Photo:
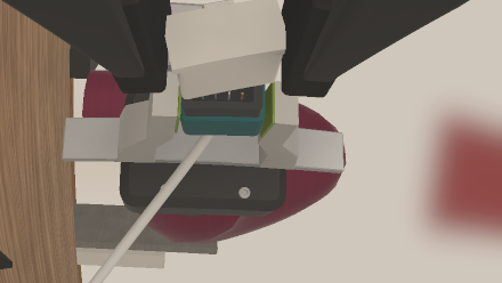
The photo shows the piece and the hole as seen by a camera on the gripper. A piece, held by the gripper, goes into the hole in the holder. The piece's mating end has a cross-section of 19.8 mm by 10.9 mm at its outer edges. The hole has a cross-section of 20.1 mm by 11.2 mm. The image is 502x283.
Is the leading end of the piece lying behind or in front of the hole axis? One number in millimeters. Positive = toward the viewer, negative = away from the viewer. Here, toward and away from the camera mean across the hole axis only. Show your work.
Leading end at (224, 68), hole at (222, 84)
Gap along the axis ≈ 46.1 mm
Pushed straight in, it lands at (222, 132)
Its miss has a component of 47.3 px toward the viewer
Scale that way ≈ 2.99 px/mm
Offset = 47.3 / 2.99 = 15.8 mm
Final answer: +15.8

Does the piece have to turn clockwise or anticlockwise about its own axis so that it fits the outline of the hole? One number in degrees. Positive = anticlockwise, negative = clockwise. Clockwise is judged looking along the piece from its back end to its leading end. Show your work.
Across its leading end, its midline runs from (177, 78) to (270, 60)
Matched to the hole, that would run from (177, 68) to (271, 70)
So it's rolled about 14° anticlockwise
Final answer: -14

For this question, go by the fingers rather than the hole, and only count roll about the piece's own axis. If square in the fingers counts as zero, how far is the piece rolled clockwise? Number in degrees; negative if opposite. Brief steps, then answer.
Across its leading end, its midline runs from (177, 78) to (270, 60)
Square in the fingers, that would run from (177, 68) to (271, 70)
So it's rolled about 14° anticlockwise
Final answer: -14
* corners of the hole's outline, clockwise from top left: (191, 68), (255, 70), (254, 102), (189, 101)
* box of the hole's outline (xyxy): [189, 68, 255, 102]
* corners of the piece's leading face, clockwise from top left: (173, 55), (264, 38), (276, 82), (182, 101)
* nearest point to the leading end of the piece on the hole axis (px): (224, 6)
